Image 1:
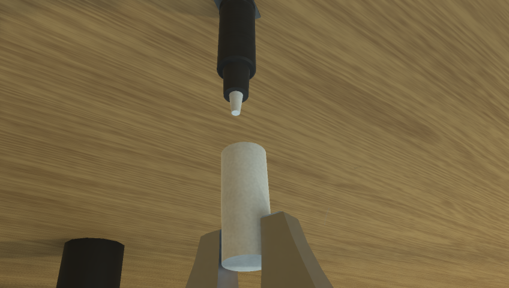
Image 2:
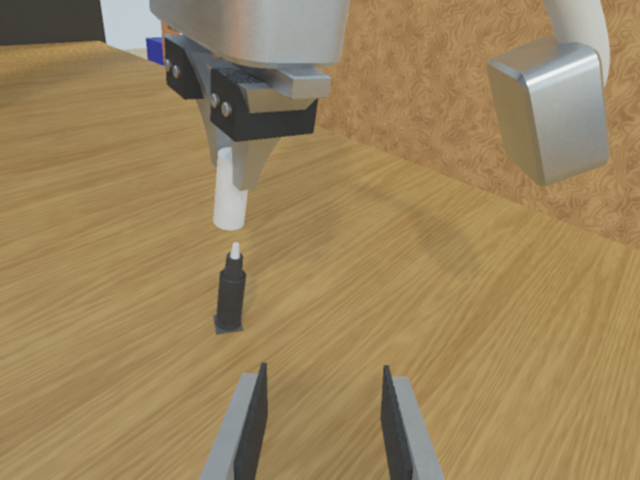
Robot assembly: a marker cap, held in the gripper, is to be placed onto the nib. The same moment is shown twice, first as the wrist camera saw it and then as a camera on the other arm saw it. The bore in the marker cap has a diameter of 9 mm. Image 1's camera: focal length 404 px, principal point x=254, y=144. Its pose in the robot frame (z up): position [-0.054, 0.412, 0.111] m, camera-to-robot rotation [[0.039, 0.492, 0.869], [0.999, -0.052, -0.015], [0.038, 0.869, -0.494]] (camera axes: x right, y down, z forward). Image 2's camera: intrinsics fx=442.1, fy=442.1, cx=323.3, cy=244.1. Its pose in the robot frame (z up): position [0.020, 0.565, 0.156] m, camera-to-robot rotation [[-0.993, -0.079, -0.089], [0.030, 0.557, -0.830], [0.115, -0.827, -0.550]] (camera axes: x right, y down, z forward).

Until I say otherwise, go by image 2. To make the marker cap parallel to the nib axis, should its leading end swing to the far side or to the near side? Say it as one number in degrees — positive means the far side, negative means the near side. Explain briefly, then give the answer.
If it were straight, the marker cap would be seen about 59° from end-on
It's seen about 57° from end-on
Its back end leans 59 - 57 = 2° to the near side, so its leading end points to the far side
=> -2
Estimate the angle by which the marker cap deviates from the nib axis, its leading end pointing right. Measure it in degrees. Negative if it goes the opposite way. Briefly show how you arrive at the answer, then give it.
Leading end at x=228, y=222
10 mm back along its center line: x=230, y=201
If it were straight, that would be at x=230, y=201
The difference has a component of 0.2 px right
At about 2.55 px/mm, that's 0.2 / 2.55 = 0.1 mm
Its back end leans asin(0.1 / 10) = 1° that way, so its leading end points left
=> -1
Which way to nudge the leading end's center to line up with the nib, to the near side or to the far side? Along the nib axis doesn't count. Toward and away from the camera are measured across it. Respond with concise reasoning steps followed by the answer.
Image 2: leading end at x=228, y=222, nib at x=236, y=243
Image 1: leading end at x=243, y=153, nib at x=235, y=113
Let g be the gap along the axis, d the offset away from image 2's camera, and s the offset to the right in image 2
s ≈ -3.9 mm
In image 2 it looks 8.6 mm out along the axis: 0.84 g + 0.55 d + 0.01 s = 8.6
In image 1 it looks 2.3 mm across the axis (right is positive): -0.98 d - 0.18 s = 2.3
Solving: g = 11.4 mm, d = -1.6 mm
=> Far side
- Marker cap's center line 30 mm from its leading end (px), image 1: x=247, y=261
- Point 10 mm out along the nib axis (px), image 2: x=238, y=224
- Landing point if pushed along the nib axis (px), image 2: x=226, y=245
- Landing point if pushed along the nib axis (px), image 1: x=243, y=120
